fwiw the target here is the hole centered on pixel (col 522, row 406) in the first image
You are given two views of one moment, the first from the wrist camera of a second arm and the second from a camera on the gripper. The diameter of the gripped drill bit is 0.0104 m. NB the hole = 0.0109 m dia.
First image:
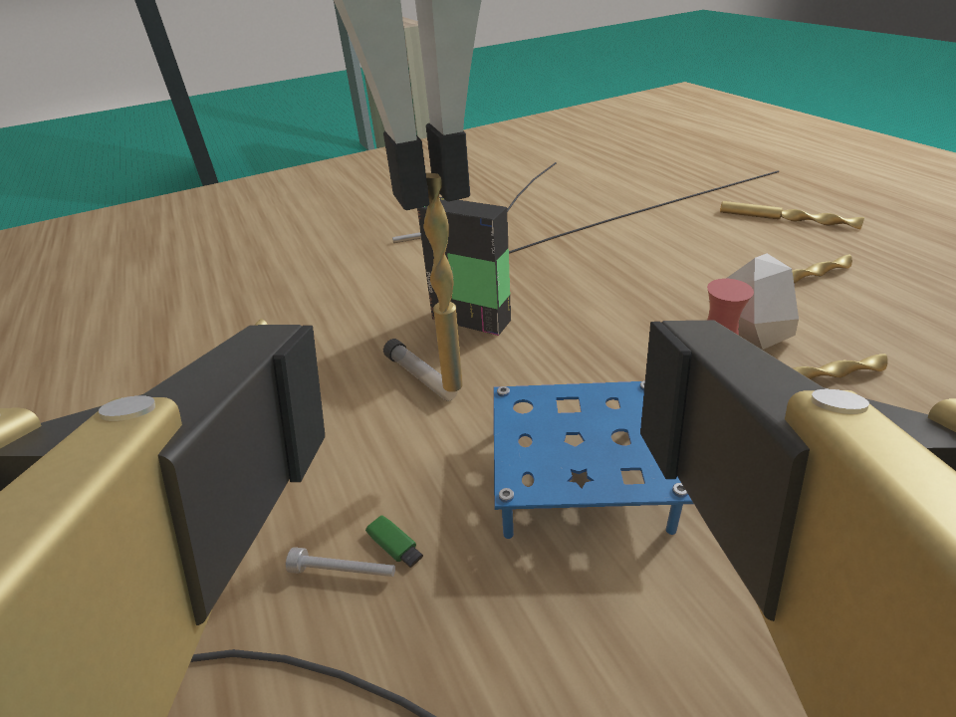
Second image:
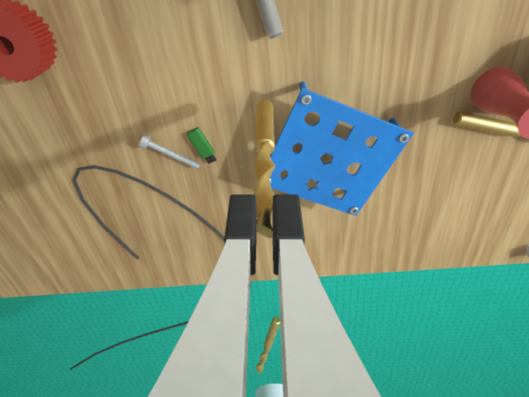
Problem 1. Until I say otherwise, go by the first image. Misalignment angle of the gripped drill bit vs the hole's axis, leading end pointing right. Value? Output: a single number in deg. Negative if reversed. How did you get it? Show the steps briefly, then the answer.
Leading end at x=452, y=386
50 mm back along its center line: x=444, y=308
If it were straight, that would be at x=443, y=305
The difference has a component of 1.6 px right
At about 2.15 px/mm, that's 1.6 / 2.15 = 0.7 mm
Its back end leans asin(0.7 / 50) = 1° that way, so its leading end points left
Answer: -1
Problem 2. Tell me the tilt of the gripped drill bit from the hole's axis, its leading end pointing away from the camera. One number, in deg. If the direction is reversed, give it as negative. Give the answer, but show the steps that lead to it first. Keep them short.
Leading end at x=452, y=386
50 mm back along its center line: x=444, y=308
If it were straight, that would be at x=443, y=305
The difference has a component of 2.6 px closer to the camera
At about 1.17 px/mm, that's 2.6 / 1.17 = 2.2 mm
Its back end leans asin(2.2 / 50) = 3° that way, so its leading end points farther from the camera
Answer: +3
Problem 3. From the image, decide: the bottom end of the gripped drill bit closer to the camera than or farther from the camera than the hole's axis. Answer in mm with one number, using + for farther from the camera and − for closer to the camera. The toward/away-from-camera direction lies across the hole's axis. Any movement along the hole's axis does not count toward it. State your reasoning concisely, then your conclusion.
The first image: leading end at x=452, y=386, hole at x=522, y=406
The second image: leading end at x=264, y=106, hole at x=312, y=119
Let g be the gap along the axis, d the offset away from the first image's camera, and s the offset to the right in the first image
s ≈ -35.9 mm
In the first image it looks 10.9 mm out along the axis: 0.73 g + 0.68 d + 0.05 s = 10.9
In the second image it looks -15.8 mm out along the axis: 0.42 g - 0.73 d + 0.54 s = -15.8
Solving: g = 14.3 mm, d = 3.3 mm
Answer: +3.3
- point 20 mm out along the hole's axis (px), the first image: x=522, y=377
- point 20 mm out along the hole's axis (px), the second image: x=315, y=131
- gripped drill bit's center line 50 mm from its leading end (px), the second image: x=264, y=147
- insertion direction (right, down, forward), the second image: [0.00, -0.59, 0.81]
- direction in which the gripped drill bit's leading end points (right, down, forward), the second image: [0.00, -0.63, 0.78]
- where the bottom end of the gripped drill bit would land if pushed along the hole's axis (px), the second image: x=264, y=98
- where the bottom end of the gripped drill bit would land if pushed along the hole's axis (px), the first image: x=455, y=406
